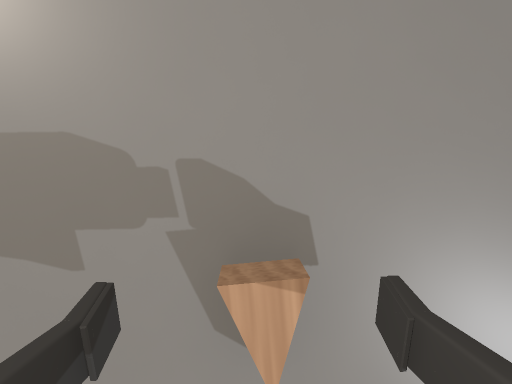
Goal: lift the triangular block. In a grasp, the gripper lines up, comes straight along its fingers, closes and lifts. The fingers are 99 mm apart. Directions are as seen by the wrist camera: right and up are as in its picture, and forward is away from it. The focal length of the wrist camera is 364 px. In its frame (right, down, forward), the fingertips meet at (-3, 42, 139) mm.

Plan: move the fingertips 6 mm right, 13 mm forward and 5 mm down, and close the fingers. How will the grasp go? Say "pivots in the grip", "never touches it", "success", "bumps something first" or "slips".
success

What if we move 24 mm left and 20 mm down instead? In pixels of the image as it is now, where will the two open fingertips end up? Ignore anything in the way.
(54, 359) and (314, 351)

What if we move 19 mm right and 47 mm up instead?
(167, 181) and (425, 177)

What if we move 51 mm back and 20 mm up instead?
(37, 290) and (446, 280)

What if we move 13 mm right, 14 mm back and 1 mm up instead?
(141, 315) and (428, 307)
